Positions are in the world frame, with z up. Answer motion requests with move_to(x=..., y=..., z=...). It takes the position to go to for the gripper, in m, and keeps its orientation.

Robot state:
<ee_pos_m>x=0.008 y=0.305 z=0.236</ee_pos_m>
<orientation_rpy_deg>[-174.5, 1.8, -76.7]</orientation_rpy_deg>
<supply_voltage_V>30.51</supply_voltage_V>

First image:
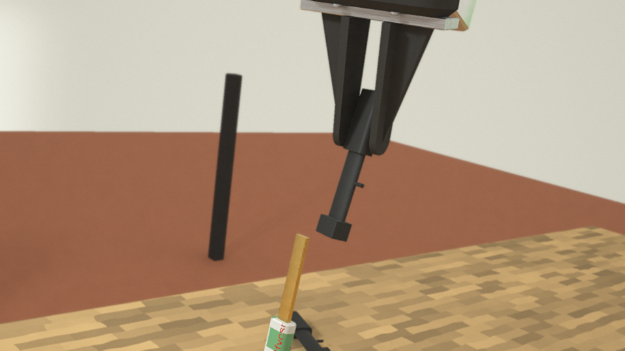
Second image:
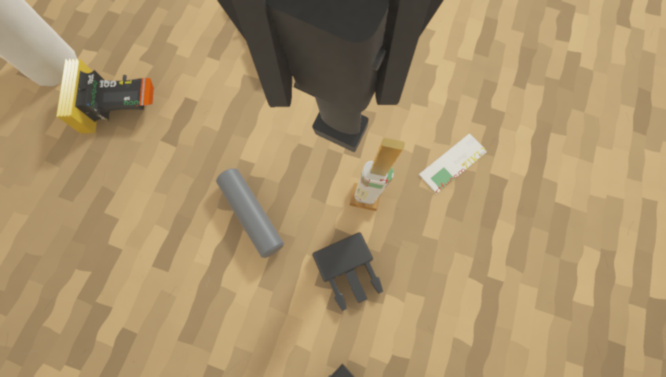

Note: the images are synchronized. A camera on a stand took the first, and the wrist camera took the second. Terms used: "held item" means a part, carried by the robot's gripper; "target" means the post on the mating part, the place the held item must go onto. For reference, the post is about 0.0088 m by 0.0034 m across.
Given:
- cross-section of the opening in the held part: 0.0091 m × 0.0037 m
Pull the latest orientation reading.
[-174.5, 1.8, -76.7]
